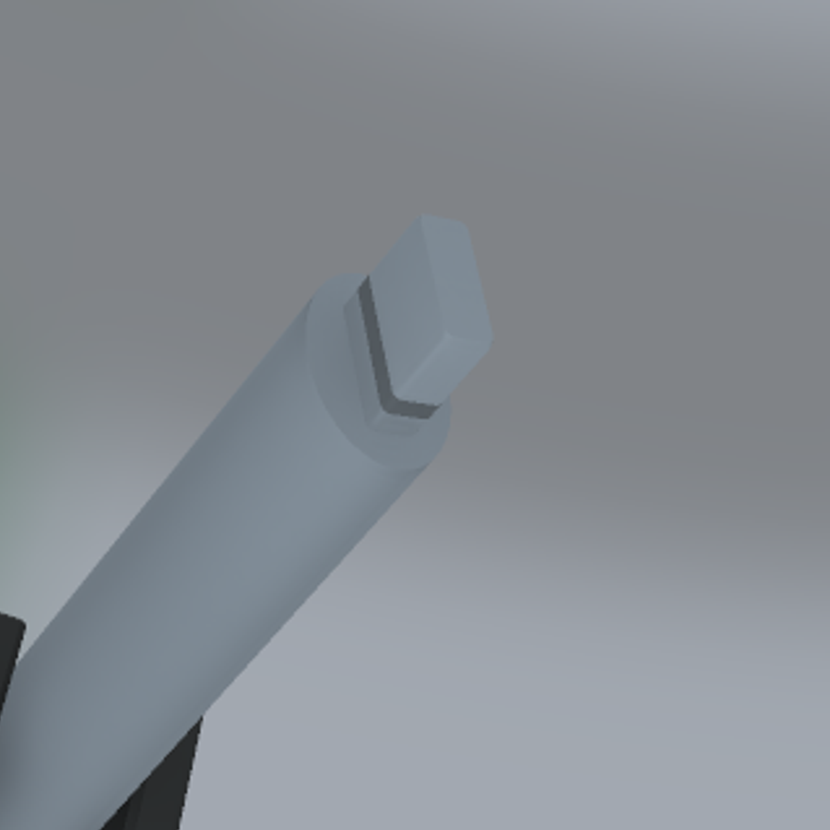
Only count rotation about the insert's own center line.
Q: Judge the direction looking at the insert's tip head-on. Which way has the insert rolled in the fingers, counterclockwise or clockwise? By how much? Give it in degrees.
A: Counterclockwise, 18°
